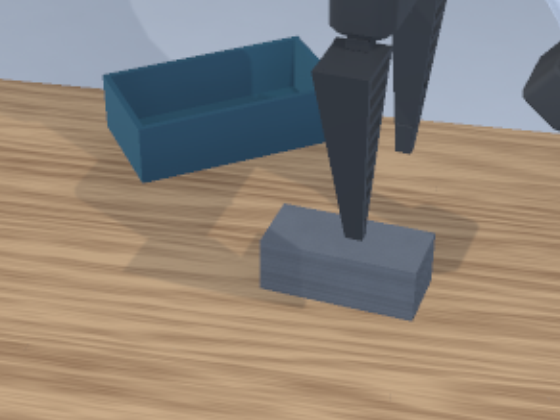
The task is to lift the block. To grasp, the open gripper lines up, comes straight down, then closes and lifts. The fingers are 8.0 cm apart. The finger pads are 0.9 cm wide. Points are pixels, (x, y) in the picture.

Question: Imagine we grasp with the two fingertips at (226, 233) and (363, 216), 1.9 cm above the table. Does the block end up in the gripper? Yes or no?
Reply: No
